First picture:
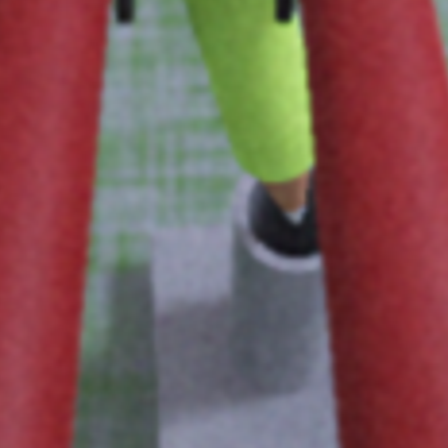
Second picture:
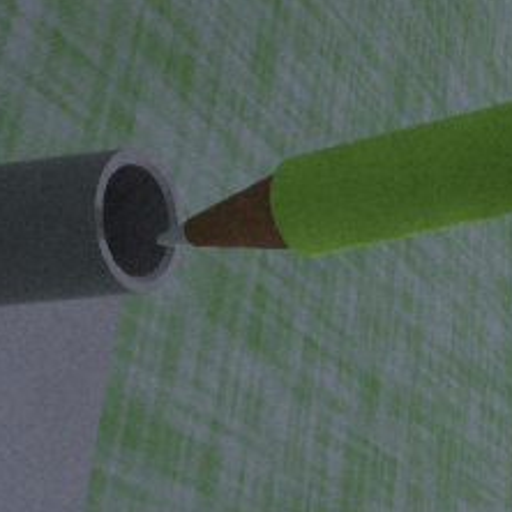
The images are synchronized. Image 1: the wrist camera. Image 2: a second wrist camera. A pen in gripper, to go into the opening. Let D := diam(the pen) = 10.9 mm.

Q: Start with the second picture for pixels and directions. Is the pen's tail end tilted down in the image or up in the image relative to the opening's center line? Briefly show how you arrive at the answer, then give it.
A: Leading end at (159, 240)
30 mm back along its center line: (383, 188)
If it were straight, that would be at (408, 214)
The difference has a component of 28.6 px up in the image
At about 9.55 px/mm, that's 28.6 / 9.55 = 3.0 mm
Its tail end leans asin(3.0 / 30) = 6° that way, so its leading end points down in the image
=> Up
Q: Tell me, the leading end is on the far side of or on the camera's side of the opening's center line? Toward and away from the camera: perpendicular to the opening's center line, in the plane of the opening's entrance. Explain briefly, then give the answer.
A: The second picture: leading end at (159, 240), opening at (141, 219)
The first picture: leading end at (296, 218), opening at (293, 208)
Let g be the gap along the axis, d the offset away from the second picture's camera, and s the offset downward in the second picture
s ≈ 2.5 mm
In the second picture it looks 1.7 mm out along the axis: 0.83 g + 0.56 d - 0.01 s = 1.7
In the first picture it looks 0.6 mm across the axis (right is positive): 0.77 d + 0.64 s = 0.6
Solving: g = 3.0 mm, d = -1.3 mm
=> Camera's side
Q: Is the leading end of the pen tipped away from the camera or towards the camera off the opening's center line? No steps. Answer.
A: Away
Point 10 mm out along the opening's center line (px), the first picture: (297, 171)
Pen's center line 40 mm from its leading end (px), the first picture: (248, 39)
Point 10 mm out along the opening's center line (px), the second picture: (220, 211)
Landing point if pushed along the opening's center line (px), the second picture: (136, 242)
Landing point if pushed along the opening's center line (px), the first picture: (295, 229)
